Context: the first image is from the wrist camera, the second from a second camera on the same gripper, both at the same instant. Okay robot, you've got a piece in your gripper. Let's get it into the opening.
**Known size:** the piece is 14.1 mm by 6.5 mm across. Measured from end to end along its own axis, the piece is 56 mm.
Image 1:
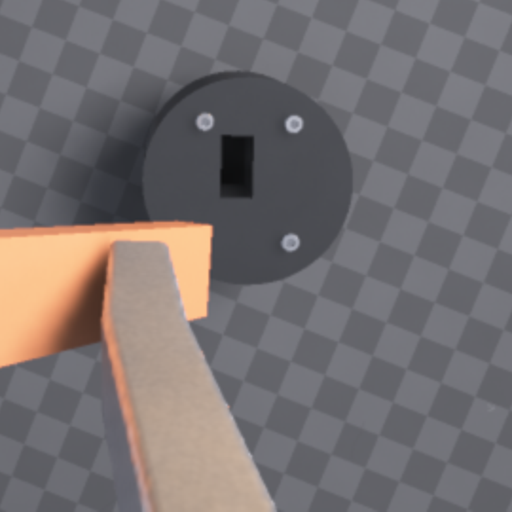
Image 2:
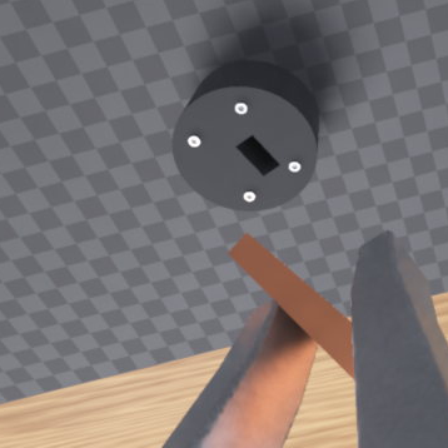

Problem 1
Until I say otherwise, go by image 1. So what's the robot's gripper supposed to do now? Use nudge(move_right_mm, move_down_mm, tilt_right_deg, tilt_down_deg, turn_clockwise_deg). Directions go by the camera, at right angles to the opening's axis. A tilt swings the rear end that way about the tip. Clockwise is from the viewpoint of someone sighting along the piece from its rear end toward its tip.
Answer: nudge(14.6, -3.5, 32, 10, 0)
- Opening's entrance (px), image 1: (236, 166)
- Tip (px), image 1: (191, 267)
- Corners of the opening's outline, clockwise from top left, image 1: (221, 134), (254, 135), (252, 198), (219, 197)
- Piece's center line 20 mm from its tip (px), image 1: (121, 277)
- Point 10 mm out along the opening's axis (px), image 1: (241, 174)
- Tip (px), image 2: (256, 258)
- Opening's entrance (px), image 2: (258, 155)
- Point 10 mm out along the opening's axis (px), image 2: (254, 169)
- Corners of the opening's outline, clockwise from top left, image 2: (235, 146), (252, 134), (280, 165), (263, 176)
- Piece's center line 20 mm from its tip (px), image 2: (294, 293)
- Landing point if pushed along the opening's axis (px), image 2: (282, 127)
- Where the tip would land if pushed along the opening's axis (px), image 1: (178, 180)
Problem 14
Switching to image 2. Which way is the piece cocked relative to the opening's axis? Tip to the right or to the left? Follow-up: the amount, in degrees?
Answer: 27° left
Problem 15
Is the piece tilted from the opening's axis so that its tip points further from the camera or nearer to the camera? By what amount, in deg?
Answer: 20° further
